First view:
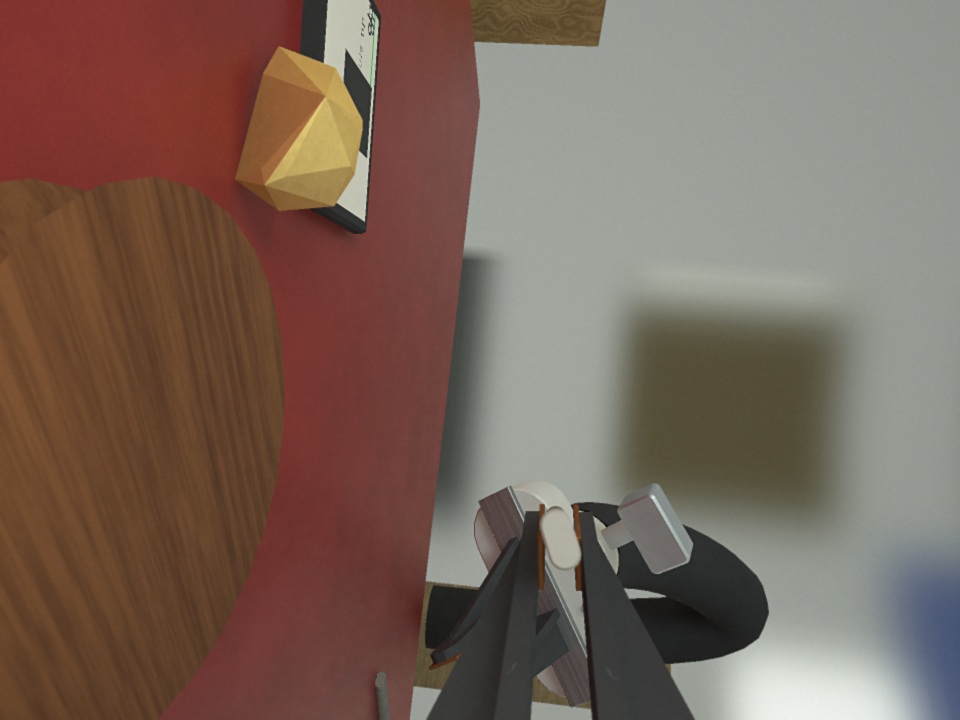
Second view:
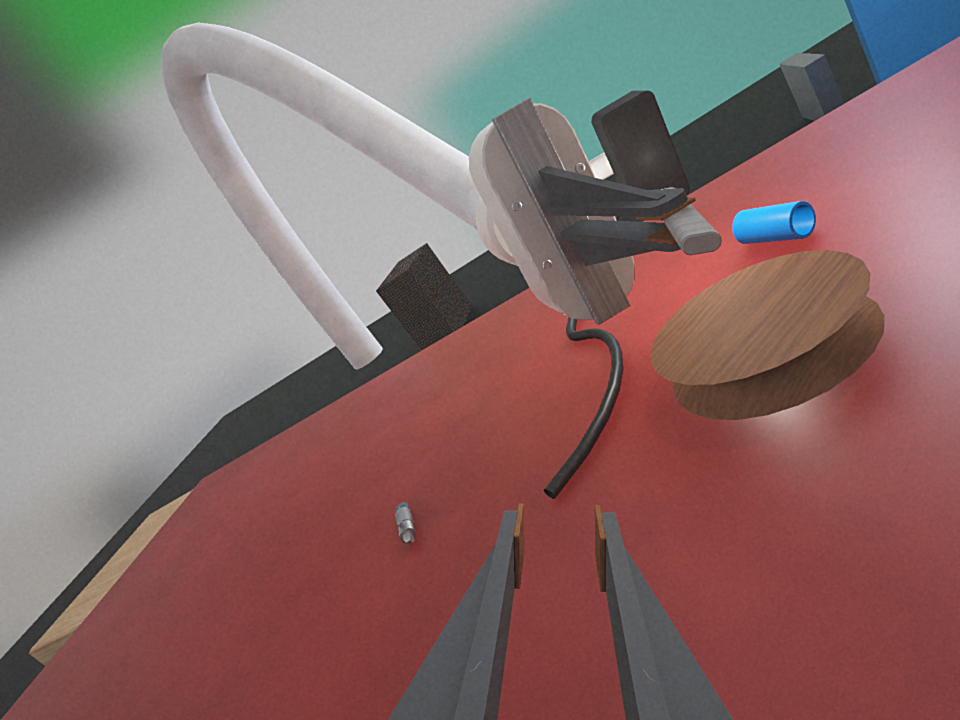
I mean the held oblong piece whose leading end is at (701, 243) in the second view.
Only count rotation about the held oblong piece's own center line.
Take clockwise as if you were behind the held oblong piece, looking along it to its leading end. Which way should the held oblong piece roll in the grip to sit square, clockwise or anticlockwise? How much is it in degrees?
clockwise, 17 deg
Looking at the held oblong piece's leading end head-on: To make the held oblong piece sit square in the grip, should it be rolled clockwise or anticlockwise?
anticlockwise
